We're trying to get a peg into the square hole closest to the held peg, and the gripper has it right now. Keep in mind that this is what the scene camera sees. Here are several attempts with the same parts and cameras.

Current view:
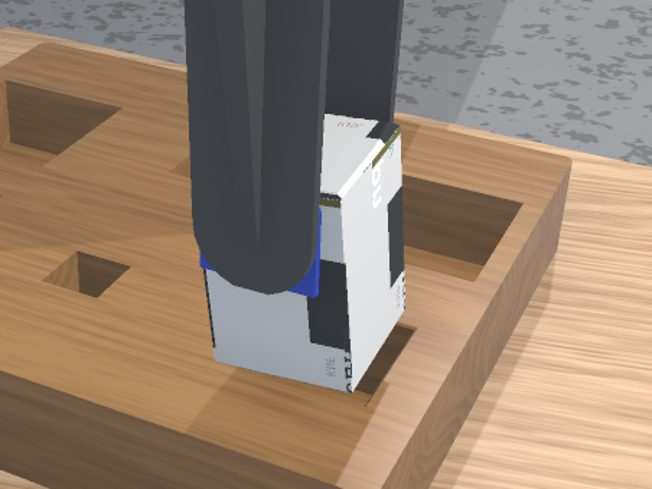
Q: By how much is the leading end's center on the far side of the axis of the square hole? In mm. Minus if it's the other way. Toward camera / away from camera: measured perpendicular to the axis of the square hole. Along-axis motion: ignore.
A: -8.1
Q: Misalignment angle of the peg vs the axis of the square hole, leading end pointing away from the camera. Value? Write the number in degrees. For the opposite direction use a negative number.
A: 1.1
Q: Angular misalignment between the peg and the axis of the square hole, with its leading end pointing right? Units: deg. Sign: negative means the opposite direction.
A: 6.2
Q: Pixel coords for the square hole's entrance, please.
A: (324, 345)
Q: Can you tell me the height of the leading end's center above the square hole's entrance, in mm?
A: 7.4 mm

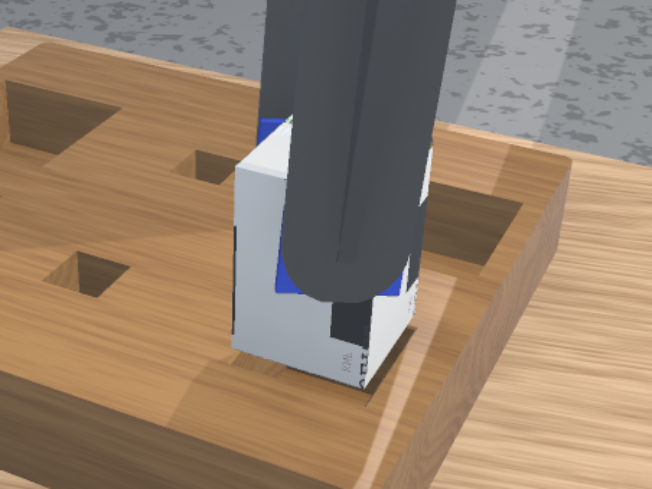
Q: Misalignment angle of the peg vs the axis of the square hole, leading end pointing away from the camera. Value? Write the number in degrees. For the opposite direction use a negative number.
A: -0.1
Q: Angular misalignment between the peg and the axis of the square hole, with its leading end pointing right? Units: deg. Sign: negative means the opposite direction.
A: -0.1
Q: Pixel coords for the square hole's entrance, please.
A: (324, 345)
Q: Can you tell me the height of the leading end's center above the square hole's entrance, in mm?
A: 2.6 mm
